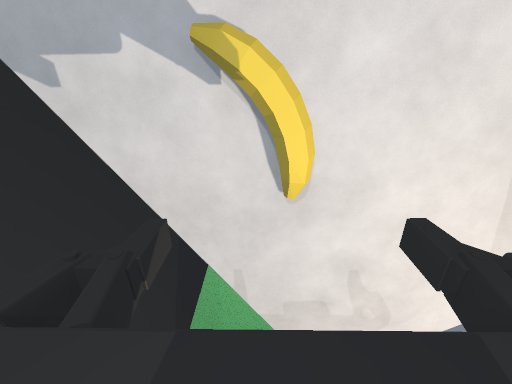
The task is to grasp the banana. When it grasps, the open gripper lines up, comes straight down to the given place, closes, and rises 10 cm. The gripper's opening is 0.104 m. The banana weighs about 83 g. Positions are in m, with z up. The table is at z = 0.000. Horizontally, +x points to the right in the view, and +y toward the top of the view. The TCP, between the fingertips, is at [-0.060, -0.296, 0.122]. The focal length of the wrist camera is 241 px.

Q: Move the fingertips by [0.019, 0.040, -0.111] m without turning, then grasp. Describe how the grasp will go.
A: It's held firmly, and lifts cleanly.

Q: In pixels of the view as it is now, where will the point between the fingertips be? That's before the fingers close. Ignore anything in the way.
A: [299, 111]

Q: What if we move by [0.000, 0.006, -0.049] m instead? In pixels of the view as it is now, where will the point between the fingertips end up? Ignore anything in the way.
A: [278, 180]

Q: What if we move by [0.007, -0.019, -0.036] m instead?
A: [289, 225]
